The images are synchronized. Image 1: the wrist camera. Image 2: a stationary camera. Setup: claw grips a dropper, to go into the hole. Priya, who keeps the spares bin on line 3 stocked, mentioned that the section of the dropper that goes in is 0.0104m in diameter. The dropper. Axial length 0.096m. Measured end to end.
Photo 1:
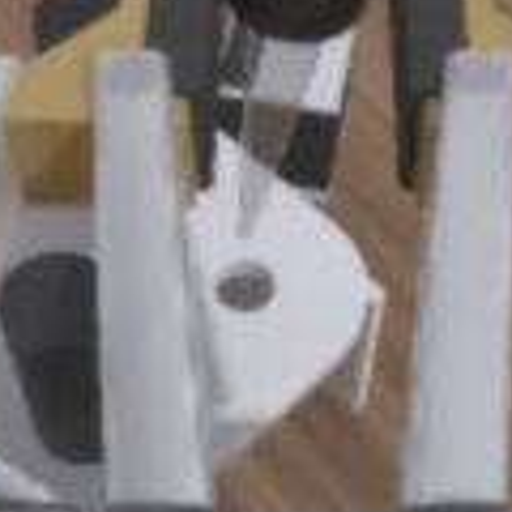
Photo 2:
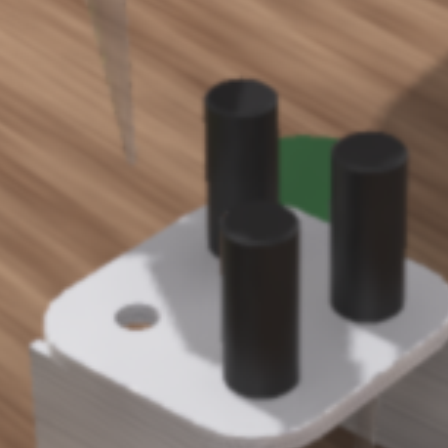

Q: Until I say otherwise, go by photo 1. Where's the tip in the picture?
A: (244, 236)
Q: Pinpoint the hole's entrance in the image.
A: (244, 285)
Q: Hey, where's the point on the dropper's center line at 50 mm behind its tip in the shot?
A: (288, 18)
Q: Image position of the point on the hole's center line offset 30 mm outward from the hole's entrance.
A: (246, 191)
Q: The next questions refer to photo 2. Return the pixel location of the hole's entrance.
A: (137, 316)
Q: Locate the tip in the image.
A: (131, 162)
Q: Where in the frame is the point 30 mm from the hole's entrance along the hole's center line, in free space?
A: (132, 206)
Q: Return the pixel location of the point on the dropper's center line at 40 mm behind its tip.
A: (107, 7)
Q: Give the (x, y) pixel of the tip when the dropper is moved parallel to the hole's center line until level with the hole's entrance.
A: (137, 289)
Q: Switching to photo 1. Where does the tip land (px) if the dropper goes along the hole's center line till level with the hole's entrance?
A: (242, 341)
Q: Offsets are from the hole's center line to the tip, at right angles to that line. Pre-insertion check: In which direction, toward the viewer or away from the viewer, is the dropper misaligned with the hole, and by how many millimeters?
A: Toward the viewer, 11.1 mm
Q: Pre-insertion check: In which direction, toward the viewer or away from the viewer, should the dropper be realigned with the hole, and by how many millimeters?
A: Away from the viewer, 11.1 mm
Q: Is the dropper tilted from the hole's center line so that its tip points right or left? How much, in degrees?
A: Left, 6°
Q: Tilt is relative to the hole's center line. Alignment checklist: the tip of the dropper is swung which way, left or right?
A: left
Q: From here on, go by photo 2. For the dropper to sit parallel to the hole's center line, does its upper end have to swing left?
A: No
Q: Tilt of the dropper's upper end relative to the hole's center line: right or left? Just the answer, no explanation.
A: Left
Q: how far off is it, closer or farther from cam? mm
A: farther, 11.1 mm
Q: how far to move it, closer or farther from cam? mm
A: closer, 11.1 mm
